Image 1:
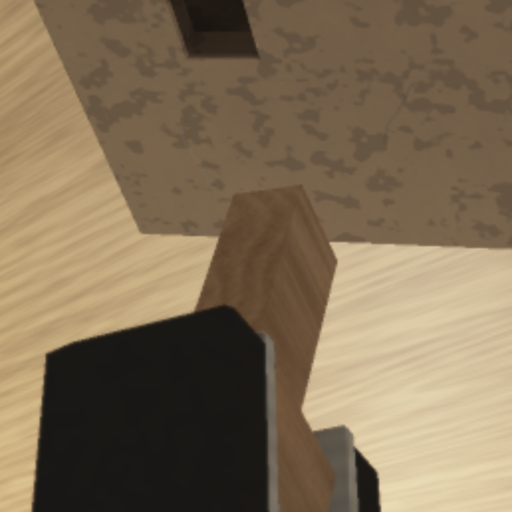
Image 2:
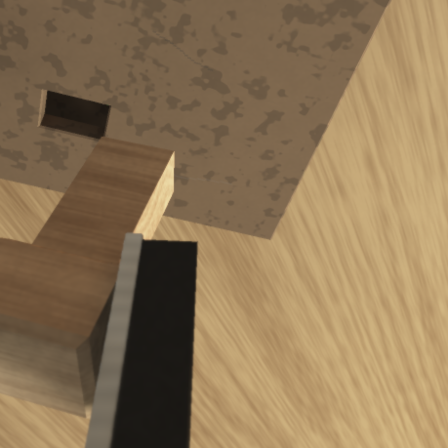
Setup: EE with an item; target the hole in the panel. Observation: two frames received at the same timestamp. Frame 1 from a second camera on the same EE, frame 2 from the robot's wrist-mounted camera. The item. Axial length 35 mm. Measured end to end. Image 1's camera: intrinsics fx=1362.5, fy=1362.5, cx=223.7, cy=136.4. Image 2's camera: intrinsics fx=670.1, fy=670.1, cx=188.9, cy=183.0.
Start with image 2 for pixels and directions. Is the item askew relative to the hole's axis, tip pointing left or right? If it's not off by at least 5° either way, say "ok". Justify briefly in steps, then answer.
Tip at [138, 164]
30 mm back along its center line: [44, 334]
If it were straight, that would be at [100, 349]
The difference has a component of 58.0 px left
At about 9.38 px/mm, that's 58.0 / 9.38 = 6.2 mm
Its tail end leans asin(6.2 / 30) = 12° that way, so its tip points right
Final answer: right

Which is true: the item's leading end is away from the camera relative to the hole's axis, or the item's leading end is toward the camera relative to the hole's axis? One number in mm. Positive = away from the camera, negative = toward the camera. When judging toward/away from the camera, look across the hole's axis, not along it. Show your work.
Image 2: tip at [138, 164], hole at [73, 116]
Image 1: tip at [286, 227], hole at [211, 22]
Let g be the gap along the axis, d the offset away from image 2's camera, and s the offset to the right in image 2
s ≈ 11.2 mm
In image 2 it looks 3.3 mm out along the axis: 0.65 g + 0.76 d - 0.06 s = 3.3
In image 1 it looks 12.2 mm across the axis (right is positive): -0.94 d + 0.33 s = 12.2
Solving: g = 16.7 mm, d = -9.0 mm
Final answer: -9.0

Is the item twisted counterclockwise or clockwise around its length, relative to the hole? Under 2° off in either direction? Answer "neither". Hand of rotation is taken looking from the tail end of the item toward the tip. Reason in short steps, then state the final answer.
Across its tip, its midline runs from [103, 156] to [173, 171]
Matched to the hole, that would run from [103, 150] to [173, 177]
So it's rolled about 13° counterclockwise
Final answer: counterclockwise

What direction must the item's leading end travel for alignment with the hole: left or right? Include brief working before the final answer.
Tip at [138, 164], hole at [73, 116]
Gap along the axis ≈ 16.9 mm
Pushed straight in, it lands at [152, 93]
Its miss has a component of 70.1 px right
Scale that way ≈ 6.26 px/mm
Offset = 70.1 / 6.26 = 11.2 mm
Final answer: left

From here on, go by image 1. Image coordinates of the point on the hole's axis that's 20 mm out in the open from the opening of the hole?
[170, 182]

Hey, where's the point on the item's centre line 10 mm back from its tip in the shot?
[264, 302]

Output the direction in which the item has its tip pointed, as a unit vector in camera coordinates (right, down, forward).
[0.23, -0.65, 0.73]

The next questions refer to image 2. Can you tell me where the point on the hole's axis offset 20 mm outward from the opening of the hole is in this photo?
[45, 202]

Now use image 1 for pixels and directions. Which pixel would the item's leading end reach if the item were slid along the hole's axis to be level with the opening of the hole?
[311, 95]

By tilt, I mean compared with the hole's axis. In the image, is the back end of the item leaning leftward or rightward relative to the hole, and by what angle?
Leftward, 4°

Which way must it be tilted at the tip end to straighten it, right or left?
left
